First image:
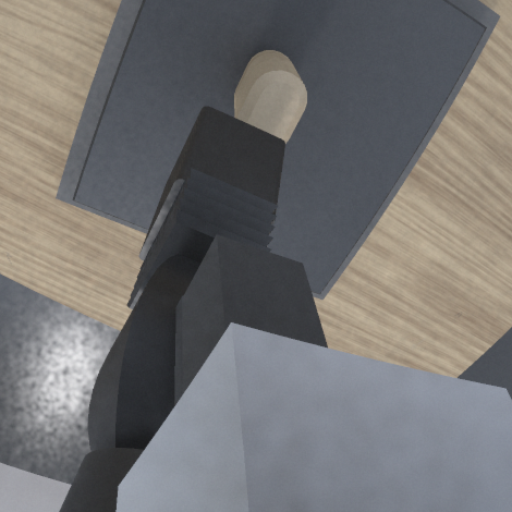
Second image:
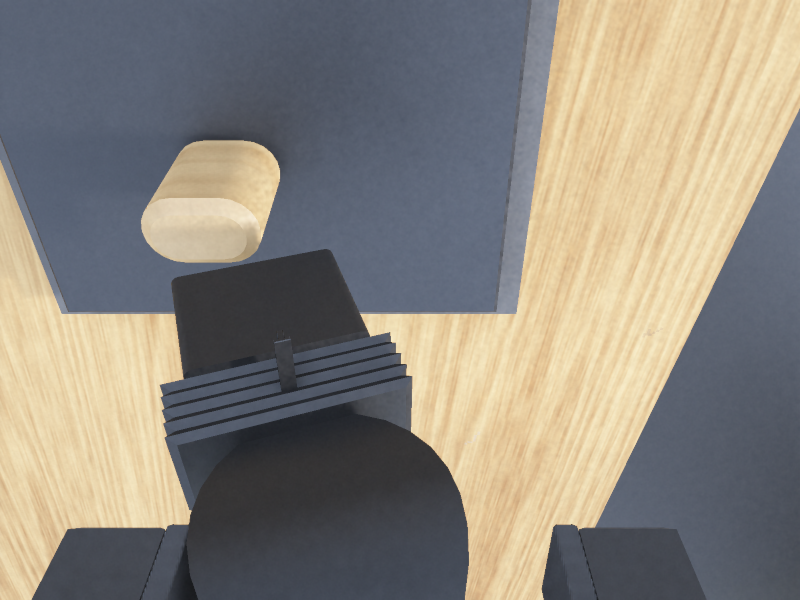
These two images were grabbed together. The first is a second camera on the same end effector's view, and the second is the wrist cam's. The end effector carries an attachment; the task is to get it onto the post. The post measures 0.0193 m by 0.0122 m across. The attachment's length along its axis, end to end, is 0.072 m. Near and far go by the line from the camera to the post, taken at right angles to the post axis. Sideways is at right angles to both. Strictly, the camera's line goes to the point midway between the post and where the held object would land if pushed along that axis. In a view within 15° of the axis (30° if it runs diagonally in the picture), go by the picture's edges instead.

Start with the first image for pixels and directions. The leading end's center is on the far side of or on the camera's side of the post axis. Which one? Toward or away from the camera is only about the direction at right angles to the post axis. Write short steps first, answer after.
The first image: leading end at [222, 164], post at [271, 116]
The second image: leading end at [260, 304], post at [198, 237]
Let g be the gap along the axis, d the offset away from the first image's camera, and s the offset to the right in the first image
s ≈ -10.9 mm
In the first image it looks 6.8 mm out along the axis: 0.33 g + 0.93 d + 0.15 s = 6.8
In the second image it looks 5.7 mm out along the axis: 0.59 g - 0.7 d - 0.41 s = 5.7
Solving: g = 9.0 mm, d = 5.9 mm
Answer: far side
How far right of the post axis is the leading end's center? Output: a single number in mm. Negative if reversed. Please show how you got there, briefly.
Leading end at [222, 164], post at [271, 116]
Gap along the axis ≈ 9.1 mm
Pushed straight on, it lands at [222, 147]
Its miss has a component of 52.2 px left
Scale that way ≈ 4.77 px/mm
Offset = 52.2 / 4.77 = 10.9 mm
Answer: -10.9
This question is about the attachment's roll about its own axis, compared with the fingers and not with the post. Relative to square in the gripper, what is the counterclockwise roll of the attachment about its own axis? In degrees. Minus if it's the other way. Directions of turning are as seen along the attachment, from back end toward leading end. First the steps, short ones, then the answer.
Across its leading end, its midline runs from [182, 147] to [260, 181]
Square in the fingers, that would run from [182, 148] to [260, 181]
So it's rolled about 0°
Answer: 0
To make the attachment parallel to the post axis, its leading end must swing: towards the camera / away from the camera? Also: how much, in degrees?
16° away
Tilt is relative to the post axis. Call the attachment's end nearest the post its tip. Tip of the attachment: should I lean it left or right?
Left.
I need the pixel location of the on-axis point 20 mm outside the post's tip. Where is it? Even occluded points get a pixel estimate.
[281, 154]
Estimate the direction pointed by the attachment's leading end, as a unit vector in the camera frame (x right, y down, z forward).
[0.23, -0.72, 0.65]
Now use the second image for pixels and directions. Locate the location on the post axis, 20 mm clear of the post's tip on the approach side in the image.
[163, 316]
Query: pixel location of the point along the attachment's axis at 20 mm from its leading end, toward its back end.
[286, 396]
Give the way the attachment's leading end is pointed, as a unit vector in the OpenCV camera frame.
[-0.33, -0.60, 0.73]
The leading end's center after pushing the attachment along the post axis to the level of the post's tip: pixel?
[269, 271]
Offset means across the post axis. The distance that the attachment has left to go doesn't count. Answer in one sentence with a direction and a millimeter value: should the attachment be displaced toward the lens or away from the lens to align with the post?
It should be displaced 1.6 mm toward the lens.
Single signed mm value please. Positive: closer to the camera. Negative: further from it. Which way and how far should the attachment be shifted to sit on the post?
1.6
